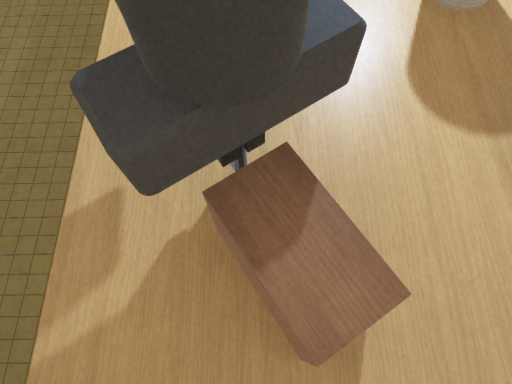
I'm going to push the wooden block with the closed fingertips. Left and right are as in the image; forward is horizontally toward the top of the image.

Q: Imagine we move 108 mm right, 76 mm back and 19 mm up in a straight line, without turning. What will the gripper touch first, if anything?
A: The wooden block
